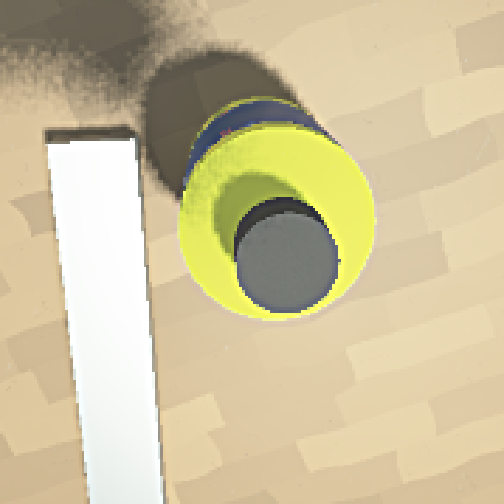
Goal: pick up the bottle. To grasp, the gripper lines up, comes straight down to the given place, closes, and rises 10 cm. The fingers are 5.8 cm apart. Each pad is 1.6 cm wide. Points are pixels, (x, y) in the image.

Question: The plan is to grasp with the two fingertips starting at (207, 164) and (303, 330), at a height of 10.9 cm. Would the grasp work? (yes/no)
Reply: yes
